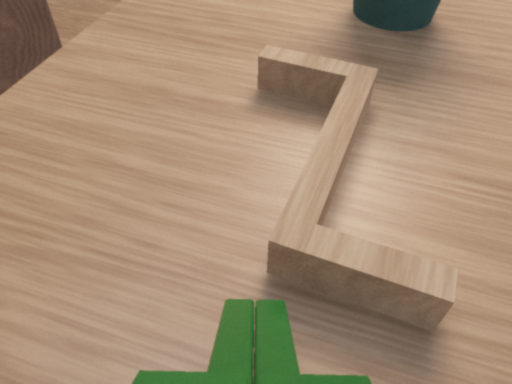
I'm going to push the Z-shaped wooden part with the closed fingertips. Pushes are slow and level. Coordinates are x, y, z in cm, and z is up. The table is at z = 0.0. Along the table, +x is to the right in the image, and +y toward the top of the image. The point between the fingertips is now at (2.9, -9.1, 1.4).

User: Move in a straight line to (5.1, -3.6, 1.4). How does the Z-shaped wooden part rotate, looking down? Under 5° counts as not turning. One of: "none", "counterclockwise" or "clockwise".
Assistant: none

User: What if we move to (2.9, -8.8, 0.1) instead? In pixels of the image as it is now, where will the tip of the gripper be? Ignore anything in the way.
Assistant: (254, 337)

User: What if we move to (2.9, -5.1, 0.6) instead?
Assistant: (254, 246)

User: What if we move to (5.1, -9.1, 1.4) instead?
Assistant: (320, 330)

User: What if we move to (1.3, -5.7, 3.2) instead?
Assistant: (210, 216)
